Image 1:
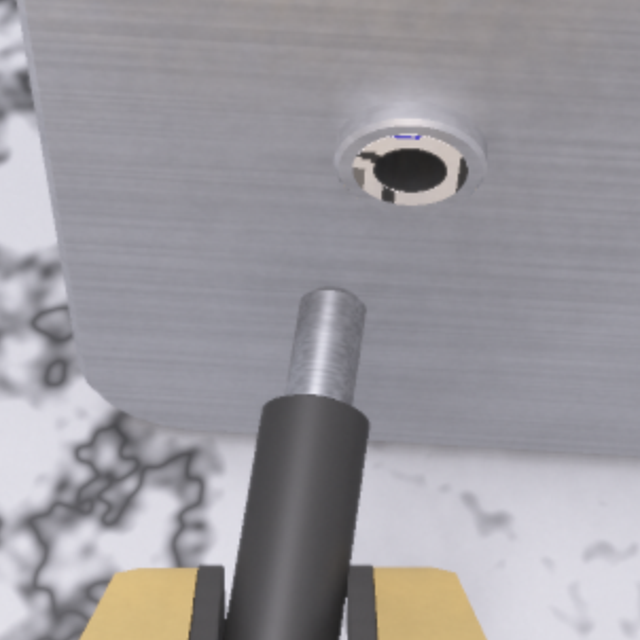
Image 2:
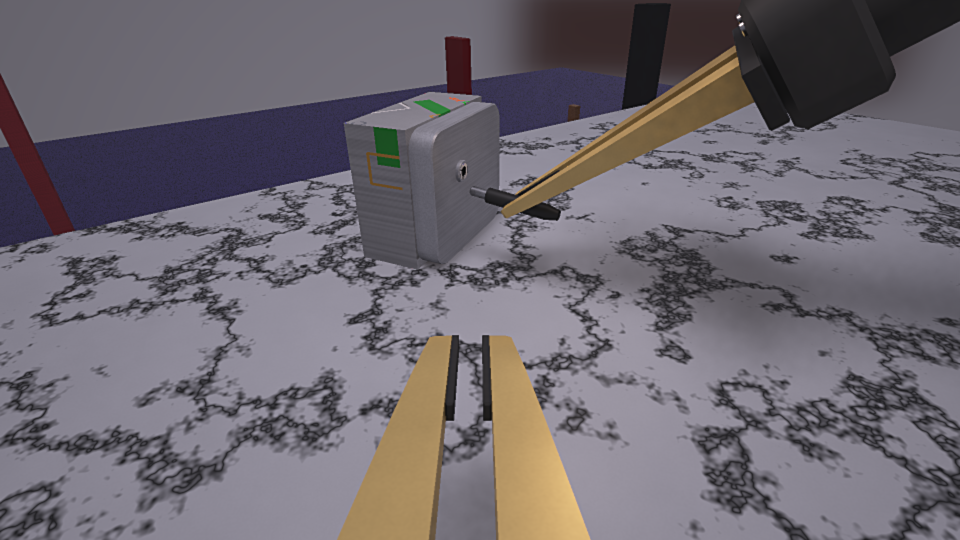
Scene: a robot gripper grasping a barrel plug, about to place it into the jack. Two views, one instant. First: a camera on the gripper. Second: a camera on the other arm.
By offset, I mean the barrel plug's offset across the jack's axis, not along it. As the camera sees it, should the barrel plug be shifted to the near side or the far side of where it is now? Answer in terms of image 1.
the near side

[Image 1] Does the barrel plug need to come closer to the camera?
Yes.

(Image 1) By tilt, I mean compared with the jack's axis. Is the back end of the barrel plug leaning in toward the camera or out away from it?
away

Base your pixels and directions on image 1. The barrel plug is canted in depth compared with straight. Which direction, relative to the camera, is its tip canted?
Toward the camera

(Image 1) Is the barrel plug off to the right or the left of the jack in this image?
The left

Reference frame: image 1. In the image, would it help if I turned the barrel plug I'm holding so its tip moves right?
No

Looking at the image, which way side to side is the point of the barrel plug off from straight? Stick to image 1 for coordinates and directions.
Right

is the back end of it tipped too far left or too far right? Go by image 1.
left
